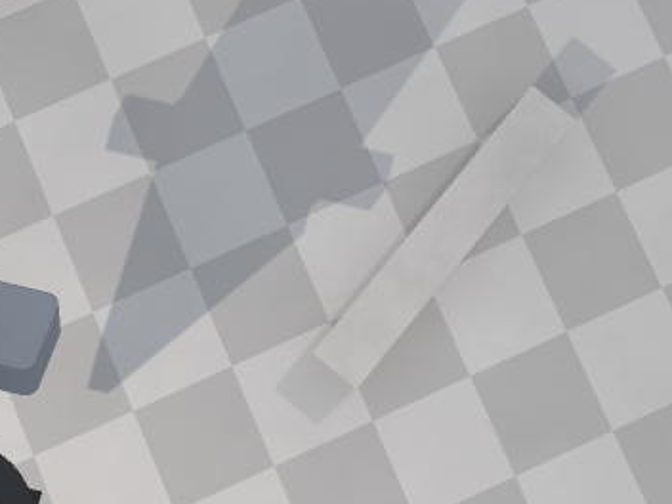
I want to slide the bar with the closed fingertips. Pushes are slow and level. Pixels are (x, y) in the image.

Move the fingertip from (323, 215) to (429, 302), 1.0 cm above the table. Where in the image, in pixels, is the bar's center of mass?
(445, 235)

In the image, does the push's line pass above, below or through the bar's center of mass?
Below it

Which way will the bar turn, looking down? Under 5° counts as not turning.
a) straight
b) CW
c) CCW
c
